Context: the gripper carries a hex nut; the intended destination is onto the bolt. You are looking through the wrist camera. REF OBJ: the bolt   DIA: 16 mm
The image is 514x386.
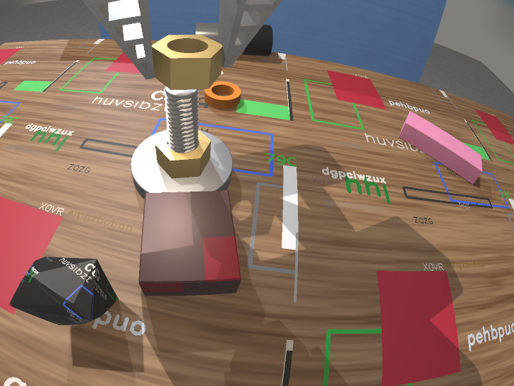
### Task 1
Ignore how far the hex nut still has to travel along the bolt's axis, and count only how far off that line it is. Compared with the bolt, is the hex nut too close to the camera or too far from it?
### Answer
Too close
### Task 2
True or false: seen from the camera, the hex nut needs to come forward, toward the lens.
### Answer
False
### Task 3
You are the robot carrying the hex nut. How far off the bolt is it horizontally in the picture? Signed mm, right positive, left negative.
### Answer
+2.4 mm
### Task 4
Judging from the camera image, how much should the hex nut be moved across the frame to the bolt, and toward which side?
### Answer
2.4 mm toward the left
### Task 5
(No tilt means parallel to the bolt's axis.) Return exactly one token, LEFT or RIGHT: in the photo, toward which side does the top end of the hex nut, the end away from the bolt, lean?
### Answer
RIGHT
